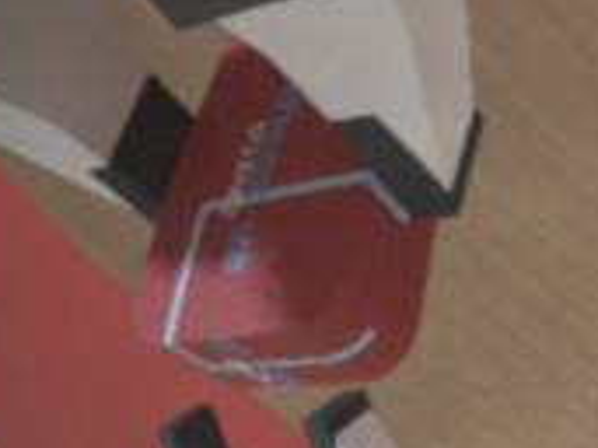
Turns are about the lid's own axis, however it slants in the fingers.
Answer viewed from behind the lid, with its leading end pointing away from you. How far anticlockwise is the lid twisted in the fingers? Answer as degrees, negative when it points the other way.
3.4
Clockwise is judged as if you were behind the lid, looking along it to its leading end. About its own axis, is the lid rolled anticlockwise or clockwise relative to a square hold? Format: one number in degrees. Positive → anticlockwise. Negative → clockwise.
3.4
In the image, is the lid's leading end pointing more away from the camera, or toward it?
away
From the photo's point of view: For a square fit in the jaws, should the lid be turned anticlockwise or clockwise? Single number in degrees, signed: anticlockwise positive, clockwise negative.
-3.4
